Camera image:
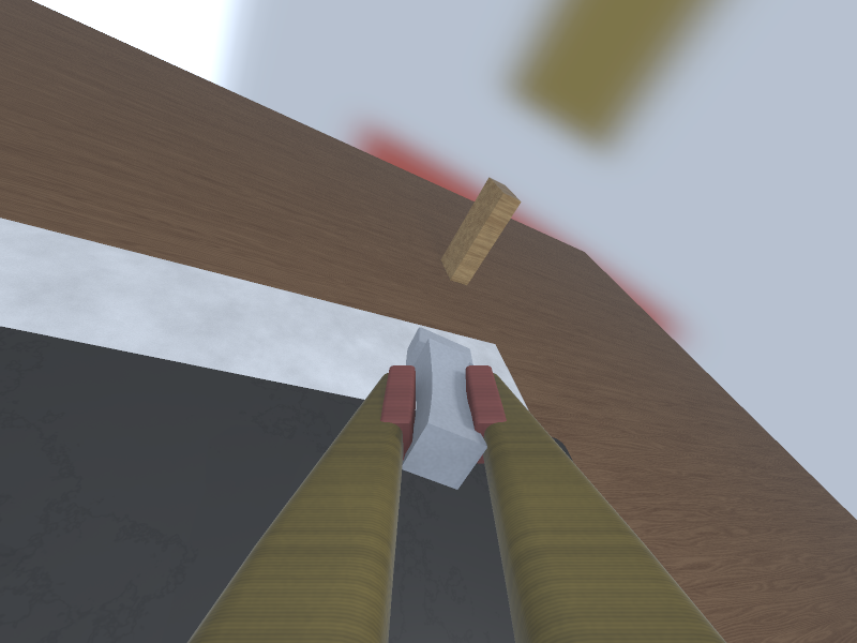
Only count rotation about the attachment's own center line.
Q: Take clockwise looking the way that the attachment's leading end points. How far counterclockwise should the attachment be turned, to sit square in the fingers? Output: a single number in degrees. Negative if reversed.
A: 26
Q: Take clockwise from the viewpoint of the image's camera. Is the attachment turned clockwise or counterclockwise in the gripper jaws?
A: Clockwise
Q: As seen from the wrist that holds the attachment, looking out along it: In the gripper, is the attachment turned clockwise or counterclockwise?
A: Clockwise
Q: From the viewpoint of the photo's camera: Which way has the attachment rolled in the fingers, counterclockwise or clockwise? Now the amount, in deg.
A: 26° clockwise
